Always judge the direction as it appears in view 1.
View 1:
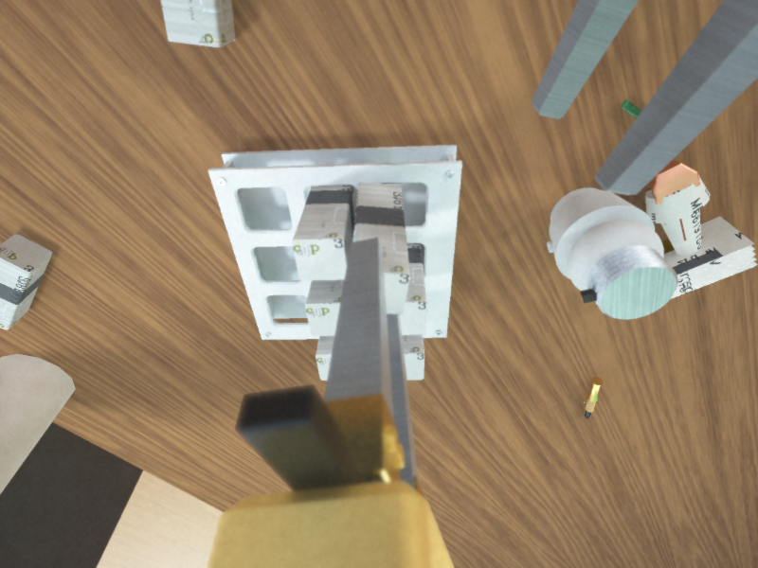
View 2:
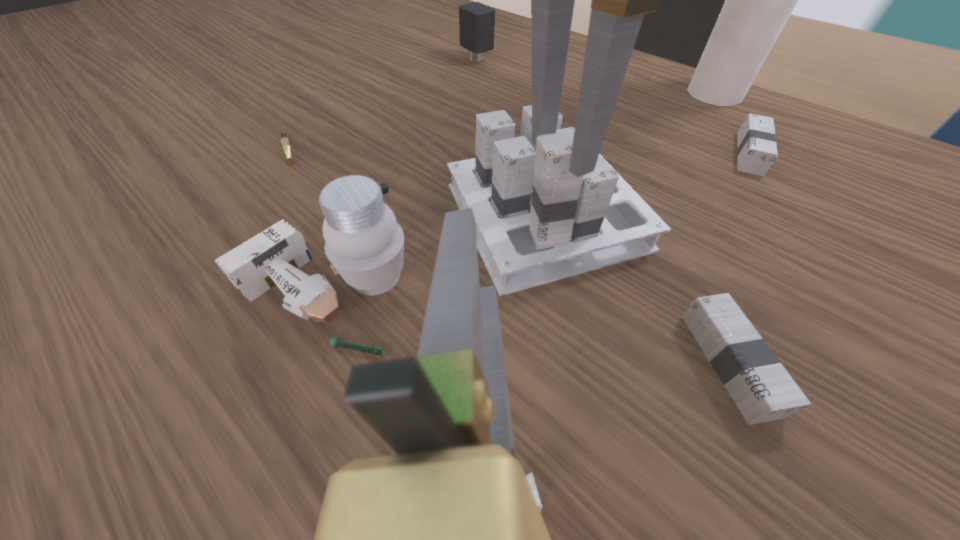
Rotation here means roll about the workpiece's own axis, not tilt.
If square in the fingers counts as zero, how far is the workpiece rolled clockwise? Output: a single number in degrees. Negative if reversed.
+19
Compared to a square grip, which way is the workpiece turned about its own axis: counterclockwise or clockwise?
clockwise
